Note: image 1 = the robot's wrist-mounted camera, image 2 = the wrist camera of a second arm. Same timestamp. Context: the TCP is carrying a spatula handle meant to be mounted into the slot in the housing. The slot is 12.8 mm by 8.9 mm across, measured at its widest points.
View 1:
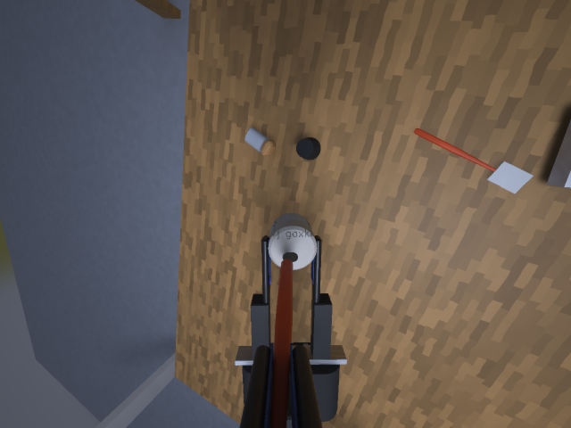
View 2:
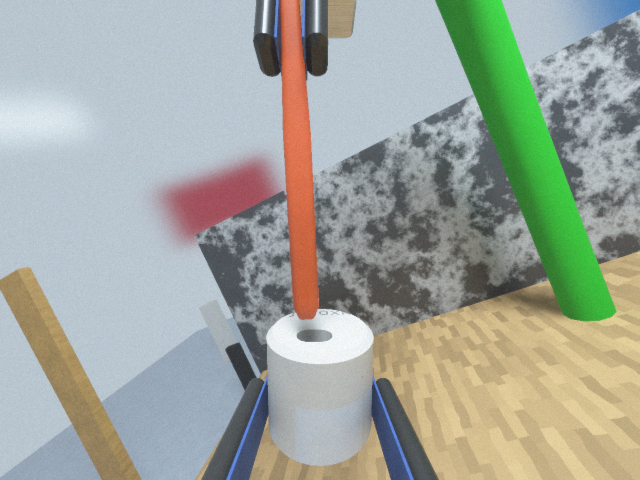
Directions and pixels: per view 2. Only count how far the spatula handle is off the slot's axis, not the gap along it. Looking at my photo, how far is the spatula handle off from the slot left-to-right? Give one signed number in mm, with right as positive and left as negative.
-3 mm

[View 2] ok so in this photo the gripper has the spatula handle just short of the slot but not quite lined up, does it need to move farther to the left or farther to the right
farther to the right

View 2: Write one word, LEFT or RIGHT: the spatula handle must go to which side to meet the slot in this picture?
RIGHT

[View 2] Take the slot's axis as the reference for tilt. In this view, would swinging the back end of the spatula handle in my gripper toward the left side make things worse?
Yes

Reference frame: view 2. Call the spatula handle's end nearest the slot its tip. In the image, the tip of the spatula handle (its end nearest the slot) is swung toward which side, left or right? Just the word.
right

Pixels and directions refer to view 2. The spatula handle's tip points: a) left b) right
b
